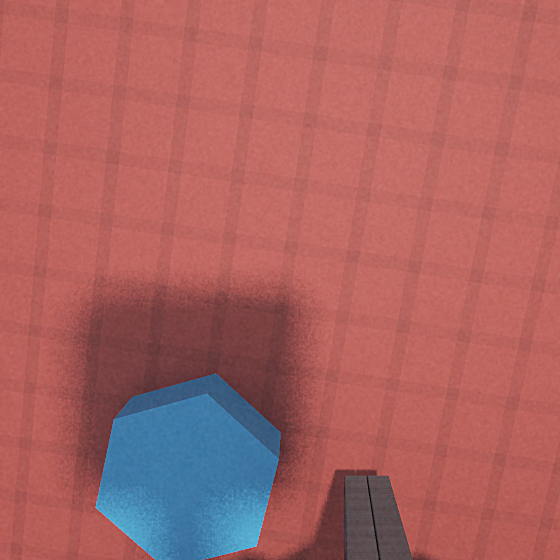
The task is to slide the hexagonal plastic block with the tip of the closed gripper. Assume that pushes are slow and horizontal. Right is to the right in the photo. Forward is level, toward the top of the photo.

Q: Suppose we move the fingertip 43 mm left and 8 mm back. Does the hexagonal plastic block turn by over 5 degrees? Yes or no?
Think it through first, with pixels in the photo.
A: The push goes from (365, 492) to (188, 519).
In the photo, it goes mostly left.
The center of mass is at (191, 468).
The push's line passes below the center of mass.
Pushing left, below the center of mass, turns it clockwise.
Answer: Yes
